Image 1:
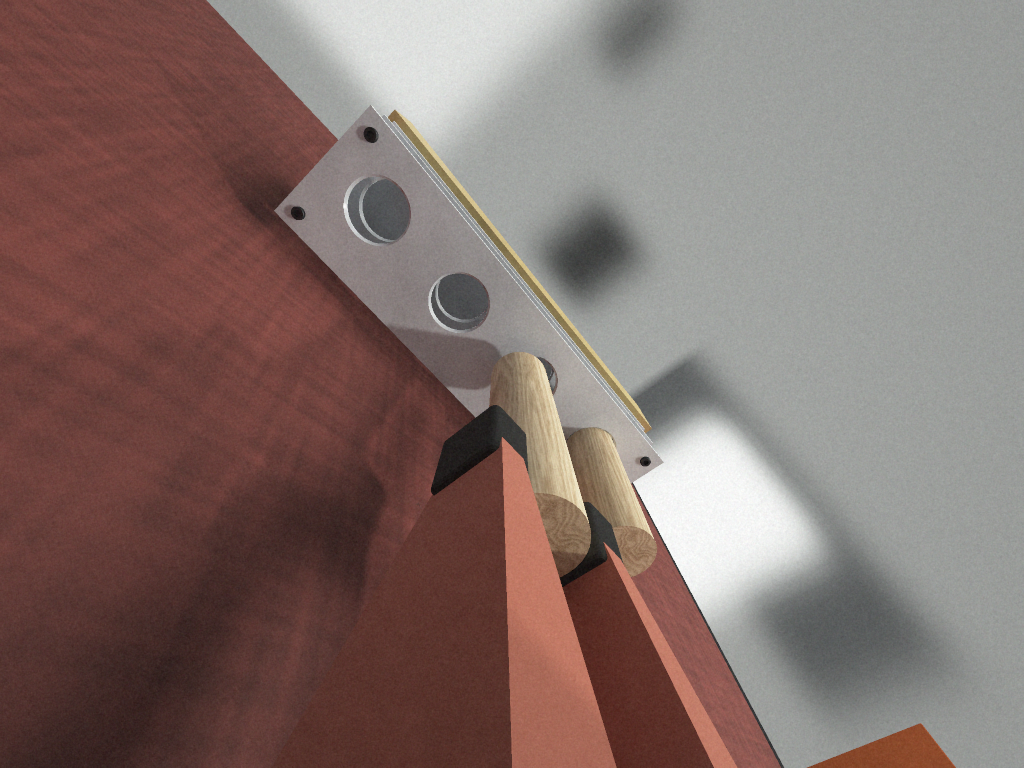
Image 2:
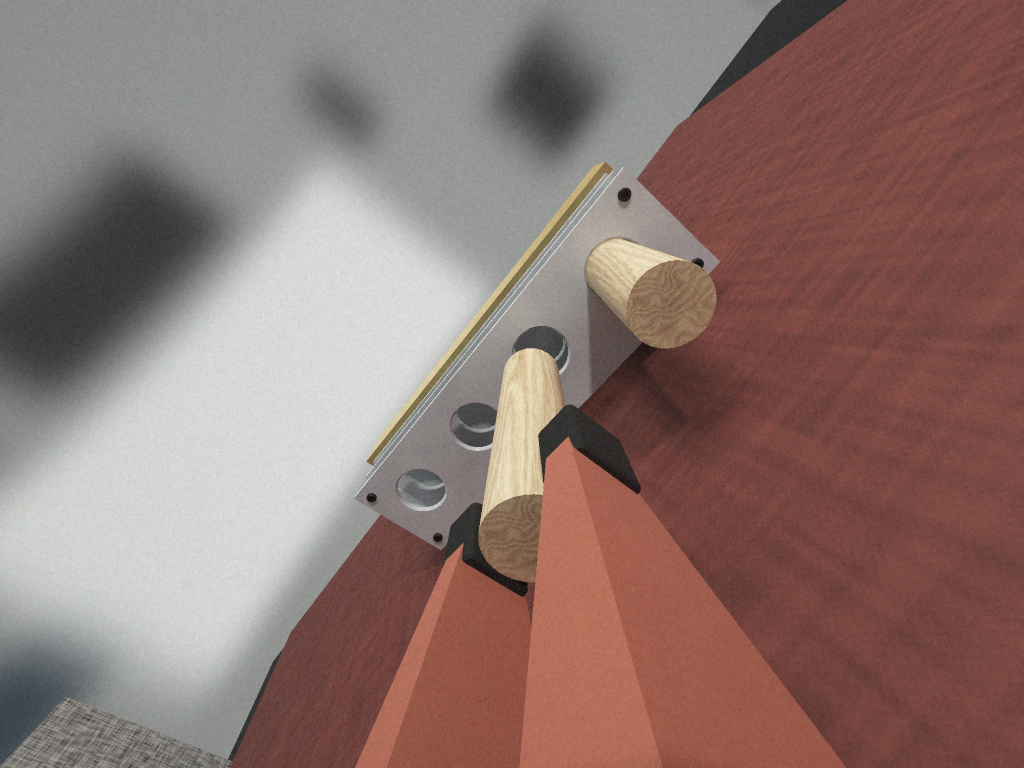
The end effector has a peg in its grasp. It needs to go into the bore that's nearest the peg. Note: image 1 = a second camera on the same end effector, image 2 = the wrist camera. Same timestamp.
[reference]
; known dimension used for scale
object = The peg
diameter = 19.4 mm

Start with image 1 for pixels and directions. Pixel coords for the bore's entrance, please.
(529, 382)

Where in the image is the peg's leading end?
(518, 378)

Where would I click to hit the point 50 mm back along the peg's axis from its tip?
(526, 450)

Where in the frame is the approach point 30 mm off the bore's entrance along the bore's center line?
(532, 419)

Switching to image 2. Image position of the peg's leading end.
(531, 374)

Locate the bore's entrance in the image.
(541, 354)

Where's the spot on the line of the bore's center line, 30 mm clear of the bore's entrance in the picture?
(547, 387)

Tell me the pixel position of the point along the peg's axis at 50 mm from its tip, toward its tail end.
(532, 448)

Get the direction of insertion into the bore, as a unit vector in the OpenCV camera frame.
[0.00, -0.39, 0.92]

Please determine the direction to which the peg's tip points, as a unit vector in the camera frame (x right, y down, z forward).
[0.04, -0.38, 0.93]

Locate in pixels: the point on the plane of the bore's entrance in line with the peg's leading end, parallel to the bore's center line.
(530, 367)

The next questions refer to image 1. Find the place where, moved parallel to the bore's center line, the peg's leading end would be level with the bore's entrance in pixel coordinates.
(518, 370)

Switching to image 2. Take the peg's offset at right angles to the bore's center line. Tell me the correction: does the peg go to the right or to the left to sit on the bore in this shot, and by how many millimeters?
To the right, 4.6 millimeters

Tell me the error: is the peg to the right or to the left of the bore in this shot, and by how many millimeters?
To the left, 4.6 millimeters

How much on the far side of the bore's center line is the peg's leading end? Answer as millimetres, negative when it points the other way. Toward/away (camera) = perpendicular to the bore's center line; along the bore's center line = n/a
4.2

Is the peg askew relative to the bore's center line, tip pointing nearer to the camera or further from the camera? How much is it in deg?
Further, 1°

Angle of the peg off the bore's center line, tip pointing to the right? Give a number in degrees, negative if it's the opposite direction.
2

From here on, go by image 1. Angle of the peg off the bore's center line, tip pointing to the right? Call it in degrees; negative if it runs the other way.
-1
